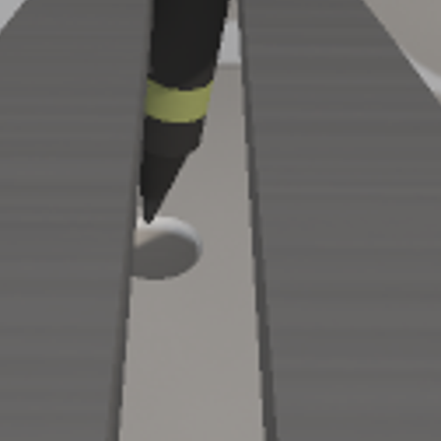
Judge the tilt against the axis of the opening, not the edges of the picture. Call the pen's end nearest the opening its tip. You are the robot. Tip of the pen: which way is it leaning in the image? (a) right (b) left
b
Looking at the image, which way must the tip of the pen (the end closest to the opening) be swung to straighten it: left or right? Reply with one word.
right
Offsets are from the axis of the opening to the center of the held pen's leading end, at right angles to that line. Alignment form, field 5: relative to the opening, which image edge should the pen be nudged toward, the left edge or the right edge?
Right edge
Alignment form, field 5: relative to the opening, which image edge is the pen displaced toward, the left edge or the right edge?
Left edge
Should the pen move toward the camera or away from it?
away
